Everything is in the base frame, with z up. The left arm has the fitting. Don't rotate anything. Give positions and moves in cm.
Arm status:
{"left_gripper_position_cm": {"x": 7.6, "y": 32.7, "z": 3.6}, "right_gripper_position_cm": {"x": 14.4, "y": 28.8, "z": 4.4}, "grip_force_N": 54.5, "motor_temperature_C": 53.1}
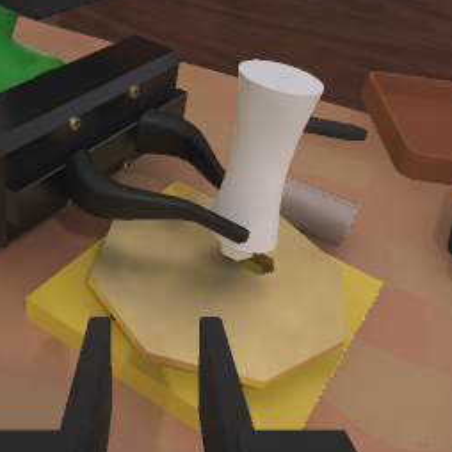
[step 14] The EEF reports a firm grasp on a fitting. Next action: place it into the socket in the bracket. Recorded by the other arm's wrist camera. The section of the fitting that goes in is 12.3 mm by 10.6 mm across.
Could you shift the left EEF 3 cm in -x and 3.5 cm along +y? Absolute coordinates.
{"x": 4.6, "y": 36.2, "z": 3.6}

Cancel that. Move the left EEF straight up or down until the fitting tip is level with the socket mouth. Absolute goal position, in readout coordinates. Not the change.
{"x": 7.6, "y": 32.7, "z": 3.4}
